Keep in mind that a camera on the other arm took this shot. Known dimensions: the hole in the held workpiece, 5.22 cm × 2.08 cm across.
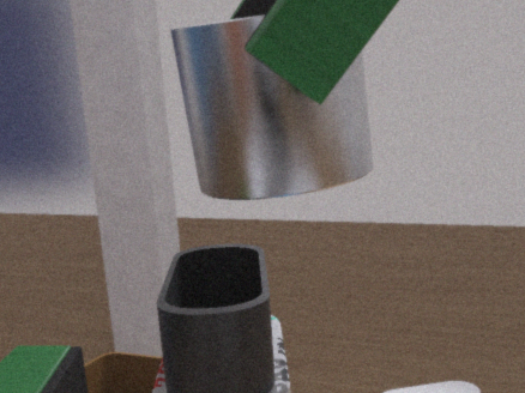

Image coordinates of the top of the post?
(216, 273)
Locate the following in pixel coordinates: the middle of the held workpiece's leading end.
(283, 156)
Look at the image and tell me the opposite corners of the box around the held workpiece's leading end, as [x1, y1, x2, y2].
[200, 126, 373, 200]
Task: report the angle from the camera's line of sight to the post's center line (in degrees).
75
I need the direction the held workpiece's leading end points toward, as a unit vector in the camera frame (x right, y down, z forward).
[0.13, 0.93, 0.35]
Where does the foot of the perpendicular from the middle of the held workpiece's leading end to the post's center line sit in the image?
(206, 153)
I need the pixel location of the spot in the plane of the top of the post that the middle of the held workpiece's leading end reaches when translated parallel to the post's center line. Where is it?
(291, 286)
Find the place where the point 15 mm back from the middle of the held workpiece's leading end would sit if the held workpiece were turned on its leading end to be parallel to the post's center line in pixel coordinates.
(278, 63)
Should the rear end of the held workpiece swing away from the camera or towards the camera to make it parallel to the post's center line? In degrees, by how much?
4 deg away
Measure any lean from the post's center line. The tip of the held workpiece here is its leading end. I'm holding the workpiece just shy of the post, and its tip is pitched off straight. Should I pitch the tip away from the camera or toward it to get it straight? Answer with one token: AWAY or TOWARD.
TOWARD
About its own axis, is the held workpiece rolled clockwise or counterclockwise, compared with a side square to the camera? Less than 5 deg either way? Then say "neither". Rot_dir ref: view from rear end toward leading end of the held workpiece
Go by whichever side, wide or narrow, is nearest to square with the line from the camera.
neither
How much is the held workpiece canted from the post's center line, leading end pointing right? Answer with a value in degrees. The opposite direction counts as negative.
5
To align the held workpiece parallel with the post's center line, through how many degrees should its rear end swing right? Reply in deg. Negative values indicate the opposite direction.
5
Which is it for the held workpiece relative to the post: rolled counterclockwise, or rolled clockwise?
Clockwise
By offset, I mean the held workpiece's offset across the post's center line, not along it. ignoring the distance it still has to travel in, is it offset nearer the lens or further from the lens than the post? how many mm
nearer the lens, 13.3 mm
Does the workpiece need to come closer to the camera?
No.
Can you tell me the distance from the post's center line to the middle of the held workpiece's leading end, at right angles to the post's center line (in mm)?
19.0
